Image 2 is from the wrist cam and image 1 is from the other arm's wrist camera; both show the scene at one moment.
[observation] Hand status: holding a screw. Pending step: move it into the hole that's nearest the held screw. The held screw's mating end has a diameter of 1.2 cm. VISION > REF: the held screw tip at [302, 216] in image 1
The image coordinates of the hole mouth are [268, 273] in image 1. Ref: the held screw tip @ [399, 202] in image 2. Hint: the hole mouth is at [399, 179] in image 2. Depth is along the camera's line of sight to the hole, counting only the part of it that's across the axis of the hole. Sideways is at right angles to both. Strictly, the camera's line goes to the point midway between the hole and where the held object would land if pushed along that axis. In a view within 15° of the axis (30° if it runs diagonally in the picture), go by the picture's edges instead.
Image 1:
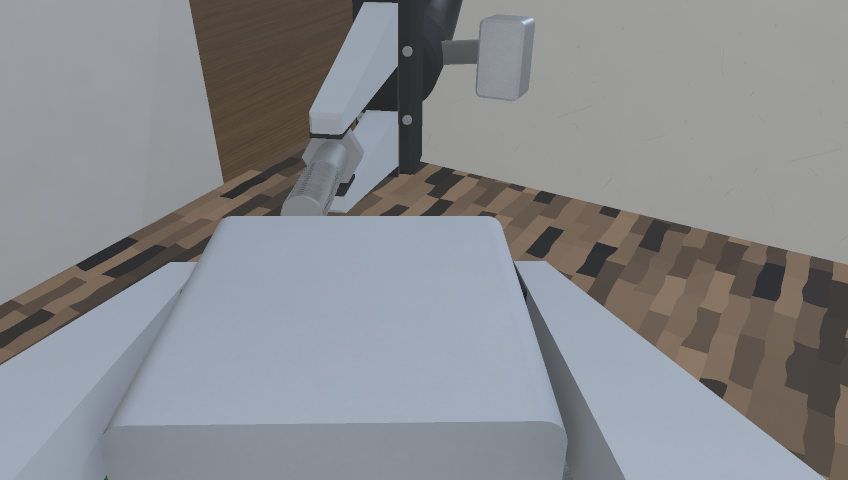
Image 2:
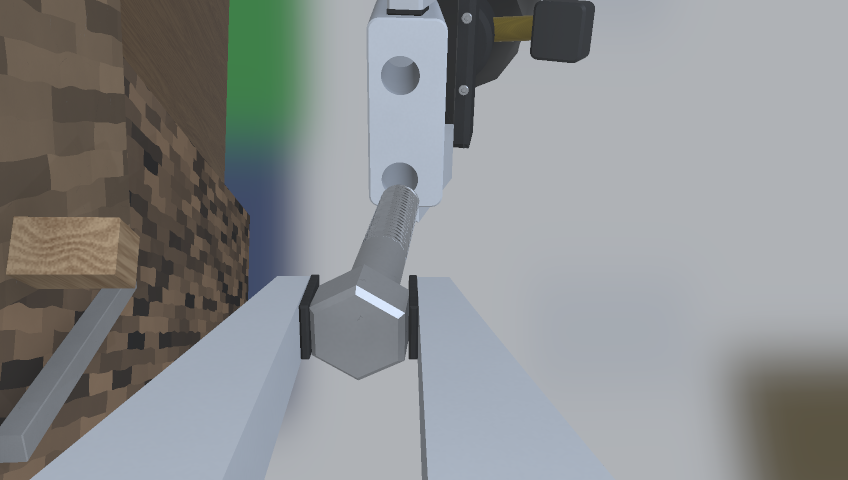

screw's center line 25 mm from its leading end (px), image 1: [315, 189]
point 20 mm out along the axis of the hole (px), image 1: [282, 234]
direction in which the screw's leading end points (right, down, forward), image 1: [0.00, 0.36, -0.93]
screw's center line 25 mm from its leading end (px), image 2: [389, 235]
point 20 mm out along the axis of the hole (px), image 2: [399, 201]
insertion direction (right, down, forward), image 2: [-0.02, -0.43, 0.90]
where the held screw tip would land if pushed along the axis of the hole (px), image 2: [400, 169]
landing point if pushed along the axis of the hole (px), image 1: [285, 272]

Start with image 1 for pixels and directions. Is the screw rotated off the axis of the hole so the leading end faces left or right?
left

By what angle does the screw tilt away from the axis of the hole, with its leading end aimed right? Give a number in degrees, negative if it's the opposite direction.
-4

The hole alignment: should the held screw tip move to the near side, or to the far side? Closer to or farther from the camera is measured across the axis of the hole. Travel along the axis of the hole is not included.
far side

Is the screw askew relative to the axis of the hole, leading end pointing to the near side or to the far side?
near side

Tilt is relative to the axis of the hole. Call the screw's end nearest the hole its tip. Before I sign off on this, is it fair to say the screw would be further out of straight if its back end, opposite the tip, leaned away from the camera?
Yes

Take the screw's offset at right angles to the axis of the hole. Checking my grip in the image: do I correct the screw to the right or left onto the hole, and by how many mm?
Left, 3.4 mm

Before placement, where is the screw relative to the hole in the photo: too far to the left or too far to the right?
It's too far to the right.

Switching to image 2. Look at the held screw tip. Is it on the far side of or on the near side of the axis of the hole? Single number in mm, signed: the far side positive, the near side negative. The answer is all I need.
-3.7
